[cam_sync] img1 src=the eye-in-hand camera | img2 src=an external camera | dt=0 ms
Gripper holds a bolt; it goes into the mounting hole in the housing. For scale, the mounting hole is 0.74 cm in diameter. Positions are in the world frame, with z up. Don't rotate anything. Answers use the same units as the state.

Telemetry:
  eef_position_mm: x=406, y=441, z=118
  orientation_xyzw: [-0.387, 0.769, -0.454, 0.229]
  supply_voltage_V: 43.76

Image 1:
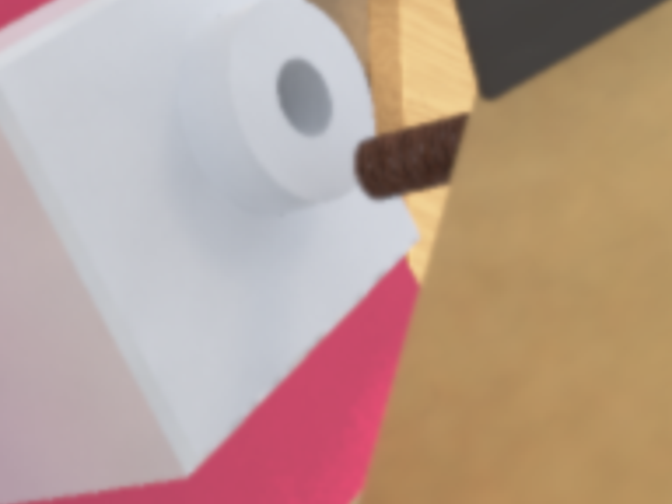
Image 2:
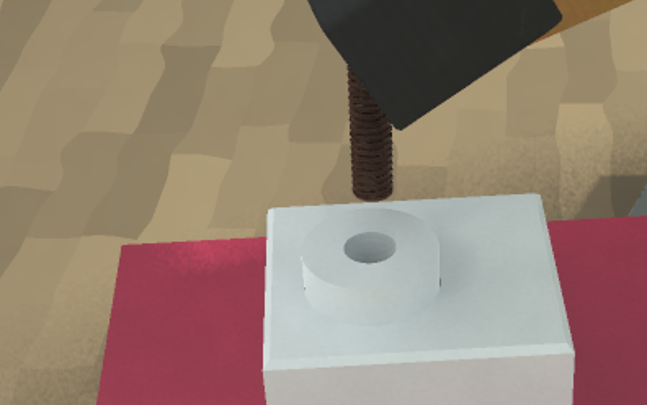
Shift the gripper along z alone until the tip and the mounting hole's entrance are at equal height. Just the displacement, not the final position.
x=0, y=0, z=-4
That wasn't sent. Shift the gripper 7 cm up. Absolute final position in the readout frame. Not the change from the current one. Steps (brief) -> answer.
Now at x=406, y=441, z=118
Move by x=0, y=0, z=70
x: 406 + 0 = 406
y: 441 + 0 = 441
z: 118 + 70 = 188
Answer: x=406, y=441, z=188
